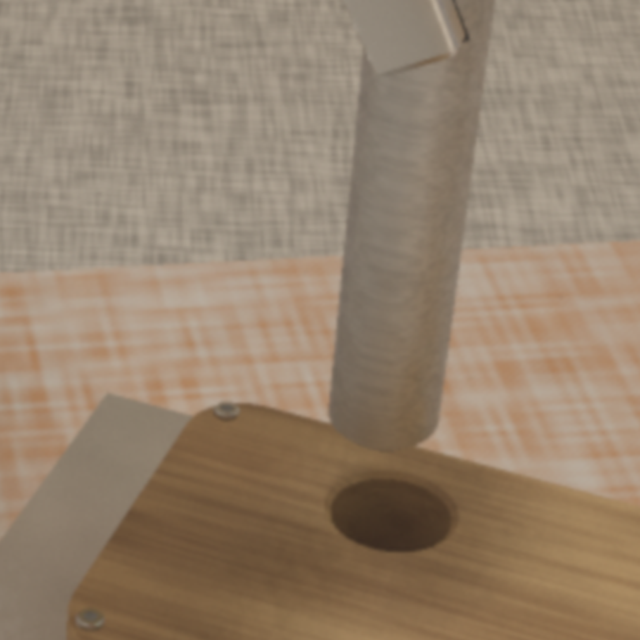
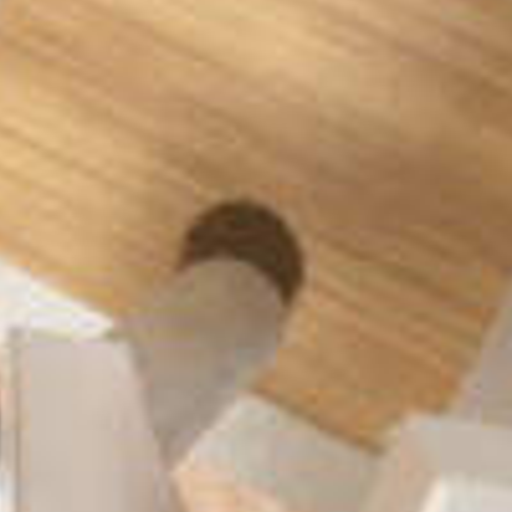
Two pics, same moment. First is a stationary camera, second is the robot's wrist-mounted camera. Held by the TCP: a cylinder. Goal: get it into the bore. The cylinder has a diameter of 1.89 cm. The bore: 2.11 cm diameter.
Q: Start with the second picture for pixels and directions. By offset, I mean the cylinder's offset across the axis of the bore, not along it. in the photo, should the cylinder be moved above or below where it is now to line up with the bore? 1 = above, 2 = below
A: 1
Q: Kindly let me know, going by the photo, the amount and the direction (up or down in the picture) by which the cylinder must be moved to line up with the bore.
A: Up, 3.7 mm
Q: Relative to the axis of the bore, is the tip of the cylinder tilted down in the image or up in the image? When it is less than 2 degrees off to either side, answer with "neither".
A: down
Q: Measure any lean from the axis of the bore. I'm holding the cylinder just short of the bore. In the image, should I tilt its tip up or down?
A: Up
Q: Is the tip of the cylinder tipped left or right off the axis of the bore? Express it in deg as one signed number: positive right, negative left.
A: -1
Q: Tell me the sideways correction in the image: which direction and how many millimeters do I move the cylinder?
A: Left, 2.9 mm
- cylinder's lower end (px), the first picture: (382, 423)
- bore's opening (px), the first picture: (391, 510)
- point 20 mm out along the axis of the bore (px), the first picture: (404, 417)
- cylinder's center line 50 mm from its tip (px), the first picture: (410, 180)
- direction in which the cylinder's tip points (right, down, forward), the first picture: [0.00, 0.75, 0.66]
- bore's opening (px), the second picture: (239, 265)
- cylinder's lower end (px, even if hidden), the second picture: (229, 315)
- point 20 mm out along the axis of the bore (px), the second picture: (204, 298)
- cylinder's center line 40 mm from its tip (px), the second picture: (153, 384)
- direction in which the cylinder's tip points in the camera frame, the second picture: [0.29, -0.09, 0.95]
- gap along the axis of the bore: 16.1 mm
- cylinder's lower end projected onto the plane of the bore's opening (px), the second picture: (255, 287)
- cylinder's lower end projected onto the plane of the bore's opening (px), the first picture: (372, 497)
